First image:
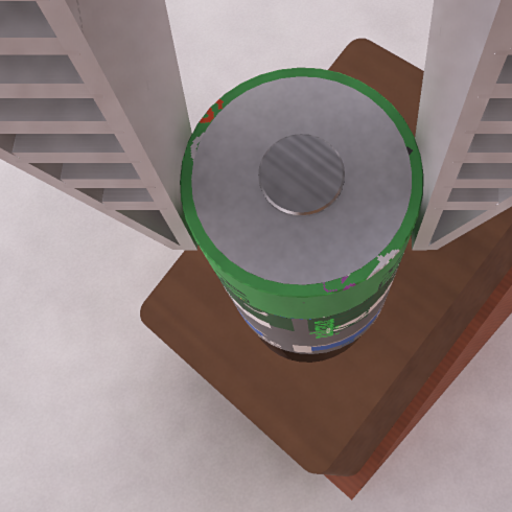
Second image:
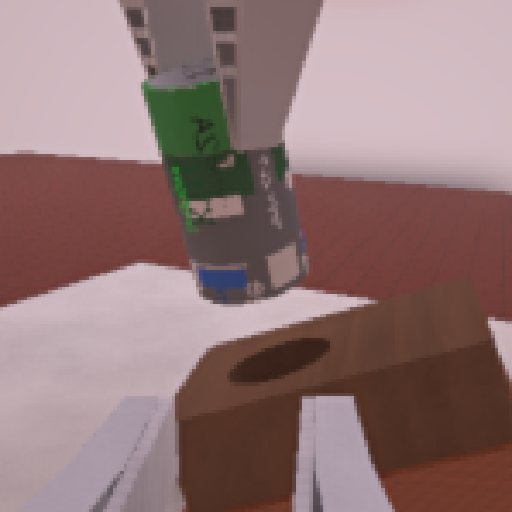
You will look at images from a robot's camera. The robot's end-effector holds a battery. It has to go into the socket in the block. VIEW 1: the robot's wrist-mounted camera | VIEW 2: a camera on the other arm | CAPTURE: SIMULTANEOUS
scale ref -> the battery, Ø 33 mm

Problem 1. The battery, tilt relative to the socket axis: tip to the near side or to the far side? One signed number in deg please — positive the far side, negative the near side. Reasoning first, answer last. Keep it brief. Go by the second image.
If it were straight, the battery would be seen about 79° from end-on
It's seen about 64° from end-on
Its back end leans 79 - 64 = 15° to the near side, so its tip points to the far side
Answer: 15
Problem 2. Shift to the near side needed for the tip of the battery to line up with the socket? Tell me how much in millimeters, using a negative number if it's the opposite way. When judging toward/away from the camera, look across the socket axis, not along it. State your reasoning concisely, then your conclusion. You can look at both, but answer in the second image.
The second image: tip at [253, 276], socket at [278, 359]
The first image: tip at [310, 274], socket at [311, 294]
Let g be the gap along the axis, d the offset away from the second image's camera, and s the offset to the right in the second image
s ≈ 0.8 mm
In the second image it looks 25.1 mm out along the axis: 0.95 g + 0.3 d = 25.1
In the first image it looks 2.6 mm out along the axis: 0.37 g + 0.9 d + 0.23 s = 2.6
Solving: g = 29.4 mm, d = -9.4 mm
Answer: -9.4
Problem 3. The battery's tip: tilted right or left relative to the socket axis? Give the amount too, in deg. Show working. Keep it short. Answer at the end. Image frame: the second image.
Tip at [253, 276]
50 mm back along its center line: [214, 111]
If it were straight, that would be at [198, 110]
The difference has a component of 14.0 px right
At about 3.7 px/mm, that's 14.0 / 3.7 = 3.8 mm
Its back end leans asin(3.8 / 50) = 4° that way, so its tip points left
Answer: Left, 4 degrees
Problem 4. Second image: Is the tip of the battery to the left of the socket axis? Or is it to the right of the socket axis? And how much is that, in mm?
Right, 0.8 mm
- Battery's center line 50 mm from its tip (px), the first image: [303, 201]
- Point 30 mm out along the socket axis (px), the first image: [269, 262]
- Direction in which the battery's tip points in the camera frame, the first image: [0.00, 0.29, 0.96]
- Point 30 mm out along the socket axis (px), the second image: [248, 269]
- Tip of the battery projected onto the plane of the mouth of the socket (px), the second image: [284, 368]
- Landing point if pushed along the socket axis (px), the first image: [346, 305]
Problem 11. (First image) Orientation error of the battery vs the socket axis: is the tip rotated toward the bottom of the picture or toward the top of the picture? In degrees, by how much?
Up, 3 degrees
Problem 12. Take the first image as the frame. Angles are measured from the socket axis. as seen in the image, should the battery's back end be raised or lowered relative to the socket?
it should be raised.
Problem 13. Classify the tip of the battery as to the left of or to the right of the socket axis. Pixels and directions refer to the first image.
Right
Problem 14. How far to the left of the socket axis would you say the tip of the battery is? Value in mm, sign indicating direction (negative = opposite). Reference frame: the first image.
-8.9
